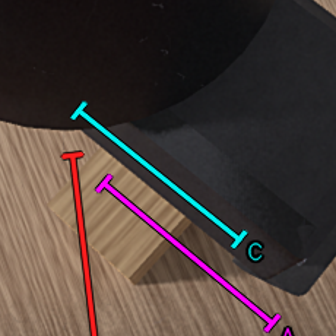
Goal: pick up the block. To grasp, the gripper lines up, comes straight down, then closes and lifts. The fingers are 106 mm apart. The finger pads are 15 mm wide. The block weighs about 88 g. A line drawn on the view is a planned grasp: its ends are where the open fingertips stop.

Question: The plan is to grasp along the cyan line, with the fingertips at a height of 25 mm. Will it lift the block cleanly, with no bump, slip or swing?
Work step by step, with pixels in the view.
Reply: Open fingertips: [78, 110] and [239, 239]
Way in: clear.
The fingers overlap it by 25 mm from their tips.
Width at the pads: 51 mm
Once gripped, the pads press on it head-on.
Weight: about 88 g
Center of mass: [132, 205], 23 mm horizontally from the middle of where it's gripped
The pads can hold that.
Answer: Yes
